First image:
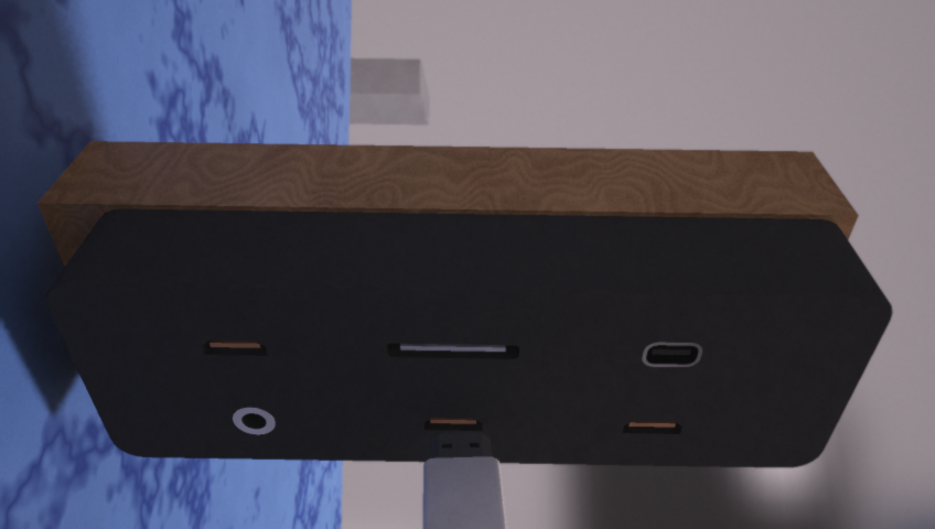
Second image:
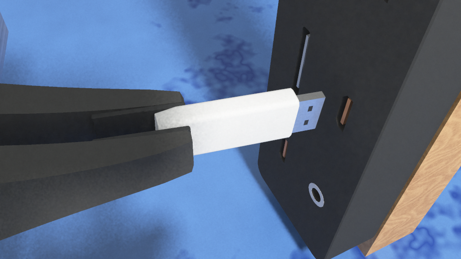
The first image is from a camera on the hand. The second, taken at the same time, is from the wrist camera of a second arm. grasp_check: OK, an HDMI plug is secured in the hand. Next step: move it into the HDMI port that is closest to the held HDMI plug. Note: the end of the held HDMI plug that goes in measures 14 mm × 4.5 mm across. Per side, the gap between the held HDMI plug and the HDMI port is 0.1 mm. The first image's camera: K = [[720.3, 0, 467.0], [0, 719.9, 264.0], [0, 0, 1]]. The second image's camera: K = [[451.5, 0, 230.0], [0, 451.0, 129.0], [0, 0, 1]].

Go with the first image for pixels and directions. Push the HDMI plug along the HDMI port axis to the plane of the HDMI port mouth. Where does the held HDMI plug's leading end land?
(460, 414)

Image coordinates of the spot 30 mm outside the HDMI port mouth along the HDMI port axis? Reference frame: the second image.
(259, 144)

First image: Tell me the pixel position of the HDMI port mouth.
(453, 424)

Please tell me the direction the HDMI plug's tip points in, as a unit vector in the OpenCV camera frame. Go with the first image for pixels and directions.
[-0.04, -0.49, 0.87]

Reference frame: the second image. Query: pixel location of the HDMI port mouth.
(343, 112)

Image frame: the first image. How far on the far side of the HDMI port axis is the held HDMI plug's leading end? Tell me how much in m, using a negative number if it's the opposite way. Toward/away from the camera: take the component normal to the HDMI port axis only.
-0.0038

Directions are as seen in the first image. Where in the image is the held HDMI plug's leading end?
(460, 439)

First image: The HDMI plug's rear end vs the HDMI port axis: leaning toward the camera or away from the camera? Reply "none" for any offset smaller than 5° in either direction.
Toward

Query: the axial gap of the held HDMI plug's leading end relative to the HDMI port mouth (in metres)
0.0075 m

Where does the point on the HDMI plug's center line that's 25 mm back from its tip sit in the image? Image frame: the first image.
(464, 526)

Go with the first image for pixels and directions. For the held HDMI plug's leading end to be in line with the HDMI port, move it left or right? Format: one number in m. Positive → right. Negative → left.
-0.0017

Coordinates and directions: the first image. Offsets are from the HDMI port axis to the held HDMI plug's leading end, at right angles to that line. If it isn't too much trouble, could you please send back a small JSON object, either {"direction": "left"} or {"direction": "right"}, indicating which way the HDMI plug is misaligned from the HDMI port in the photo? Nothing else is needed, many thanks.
{"direction": "right"}

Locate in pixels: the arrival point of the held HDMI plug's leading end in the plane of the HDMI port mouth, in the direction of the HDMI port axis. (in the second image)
(337, 100)

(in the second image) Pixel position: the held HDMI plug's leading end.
(317, 108)

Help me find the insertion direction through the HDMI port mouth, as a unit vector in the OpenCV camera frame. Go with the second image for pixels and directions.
[0.89, -0.33, 0.31]

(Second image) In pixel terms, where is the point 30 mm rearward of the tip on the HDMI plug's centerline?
(225, 124)

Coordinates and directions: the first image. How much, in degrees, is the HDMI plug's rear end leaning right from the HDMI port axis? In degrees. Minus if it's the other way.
+2.9

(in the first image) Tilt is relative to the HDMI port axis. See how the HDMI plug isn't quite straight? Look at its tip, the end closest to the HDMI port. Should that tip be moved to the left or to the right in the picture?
Right
